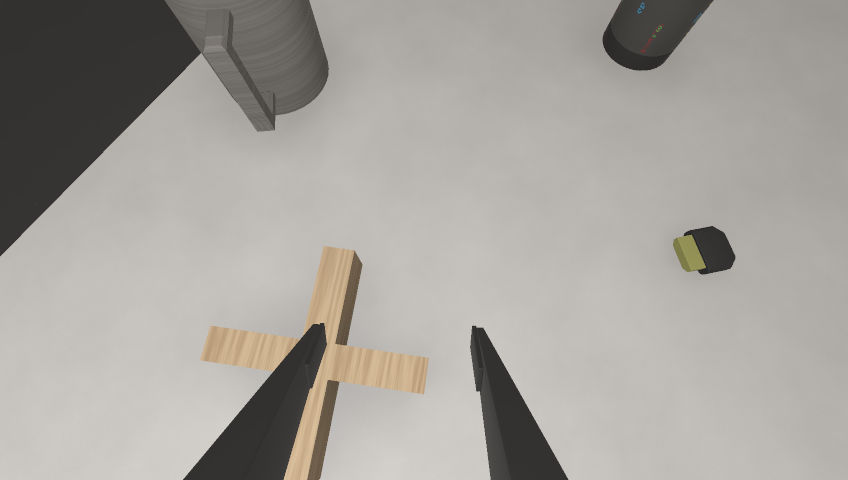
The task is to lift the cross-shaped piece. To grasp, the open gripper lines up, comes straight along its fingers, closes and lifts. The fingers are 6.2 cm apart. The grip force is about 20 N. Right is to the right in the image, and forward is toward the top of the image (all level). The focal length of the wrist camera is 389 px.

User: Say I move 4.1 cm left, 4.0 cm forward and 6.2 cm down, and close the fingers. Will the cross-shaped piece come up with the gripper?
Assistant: Yes.

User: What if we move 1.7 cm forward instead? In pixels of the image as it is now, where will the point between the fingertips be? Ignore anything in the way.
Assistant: (399, 294)

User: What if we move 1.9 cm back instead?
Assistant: (397, 381)

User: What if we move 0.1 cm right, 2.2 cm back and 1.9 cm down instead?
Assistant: (402, 387)

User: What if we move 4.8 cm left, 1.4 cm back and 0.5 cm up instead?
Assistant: (277, 369)
